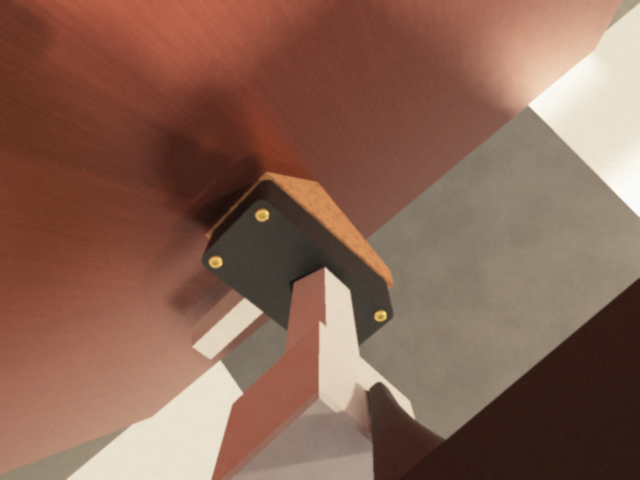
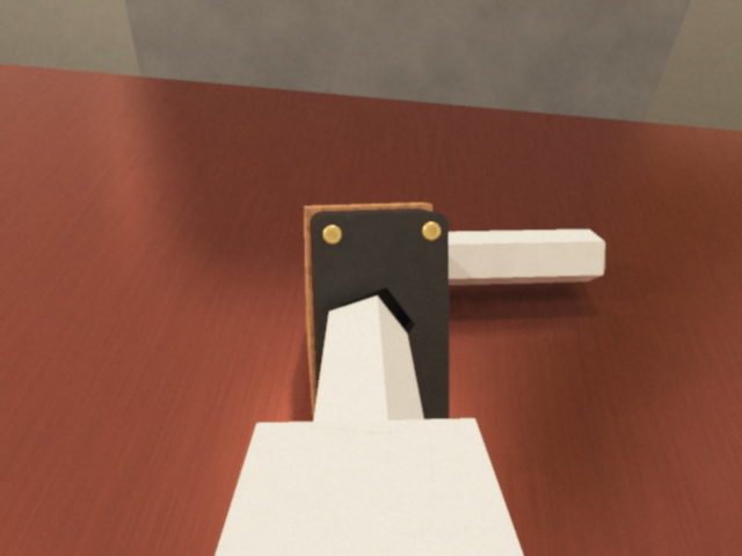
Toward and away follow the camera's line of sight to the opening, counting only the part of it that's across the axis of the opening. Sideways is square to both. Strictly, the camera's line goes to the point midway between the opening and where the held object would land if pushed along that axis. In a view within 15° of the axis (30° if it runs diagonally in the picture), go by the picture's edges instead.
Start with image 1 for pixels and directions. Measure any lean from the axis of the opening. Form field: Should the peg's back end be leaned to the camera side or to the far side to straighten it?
The back end should be leaned 10.0° to the far side.
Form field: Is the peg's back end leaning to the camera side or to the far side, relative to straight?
The back end leans 10.0° to the camera side.
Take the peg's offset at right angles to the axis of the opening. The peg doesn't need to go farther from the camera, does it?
Yes, it does.
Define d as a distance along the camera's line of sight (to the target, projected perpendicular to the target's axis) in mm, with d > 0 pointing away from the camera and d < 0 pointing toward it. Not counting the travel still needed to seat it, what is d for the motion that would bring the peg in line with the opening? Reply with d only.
2.9
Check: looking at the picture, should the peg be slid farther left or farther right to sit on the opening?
Farther left
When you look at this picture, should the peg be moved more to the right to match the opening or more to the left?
left
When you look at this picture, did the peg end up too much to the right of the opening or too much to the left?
right
